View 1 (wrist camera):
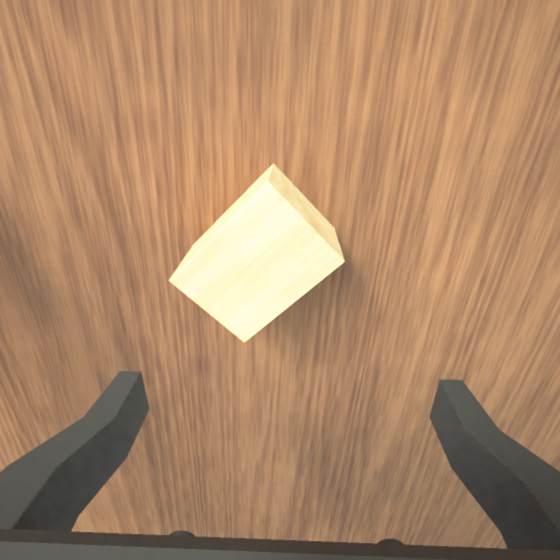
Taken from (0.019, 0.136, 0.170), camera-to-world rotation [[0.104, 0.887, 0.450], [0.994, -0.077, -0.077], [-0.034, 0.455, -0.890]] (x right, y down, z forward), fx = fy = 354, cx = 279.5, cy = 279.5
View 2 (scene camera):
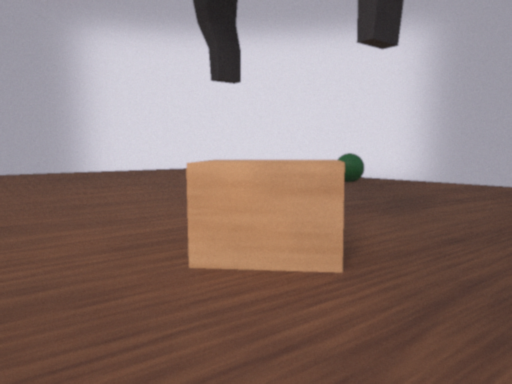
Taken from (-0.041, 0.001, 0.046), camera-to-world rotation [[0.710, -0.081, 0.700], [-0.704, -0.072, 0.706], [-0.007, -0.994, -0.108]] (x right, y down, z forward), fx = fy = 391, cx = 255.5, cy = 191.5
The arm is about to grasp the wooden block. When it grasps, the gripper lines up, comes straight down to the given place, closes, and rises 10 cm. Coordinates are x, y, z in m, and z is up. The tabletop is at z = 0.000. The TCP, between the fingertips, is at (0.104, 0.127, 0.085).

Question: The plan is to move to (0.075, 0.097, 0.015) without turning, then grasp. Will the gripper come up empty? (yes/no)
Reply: yes
